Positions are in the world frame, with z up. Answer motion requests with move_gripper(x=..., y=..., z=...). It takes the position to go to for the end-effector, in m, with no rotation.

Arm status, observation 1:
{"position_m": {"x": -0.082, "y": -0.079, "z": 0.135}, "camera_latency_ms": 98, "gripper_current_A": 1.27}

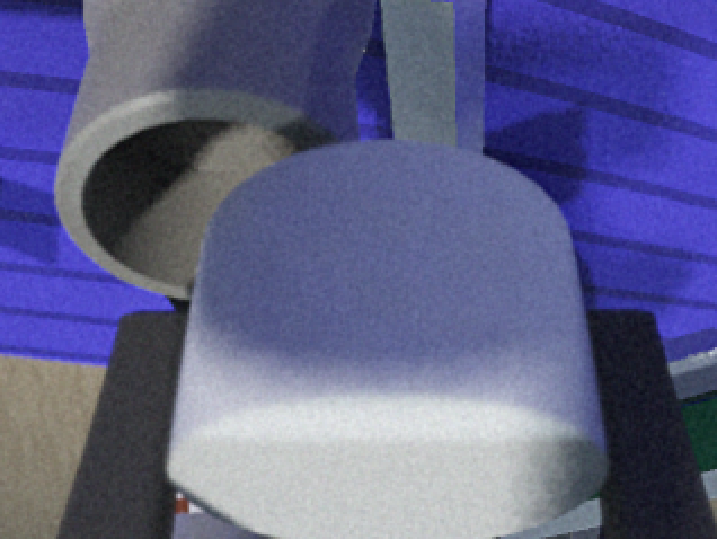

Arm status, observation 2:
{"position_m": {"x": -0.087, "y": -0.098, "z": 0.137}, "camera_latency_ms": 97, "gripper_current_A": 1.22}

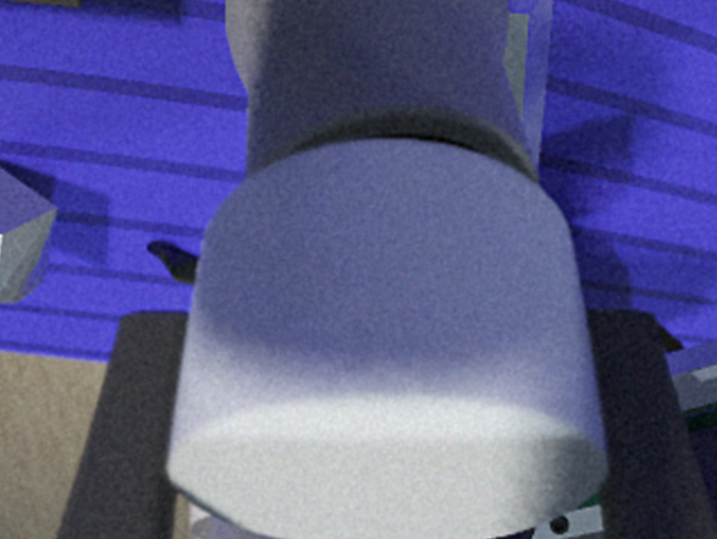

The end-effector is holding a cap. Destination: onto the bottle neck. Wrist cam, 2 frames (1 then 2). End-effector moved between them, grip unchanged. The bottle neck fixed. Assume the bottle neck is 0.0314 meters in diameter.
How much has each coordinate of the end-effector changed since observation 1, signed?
{"x": -0.005, "y": -0.019, "z": 0.002}

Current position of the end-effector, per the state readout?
{"x": -0.087, "y": -0.098, "z": 0.137}

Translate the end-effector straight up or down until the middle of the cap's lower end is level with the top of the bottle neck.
move_gripper(x=-0.087, y=-0.098, z=0.131)

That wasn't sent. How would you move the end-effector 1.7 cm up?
move_gripper(x=-0.087, y=-0.098, z=0.154)
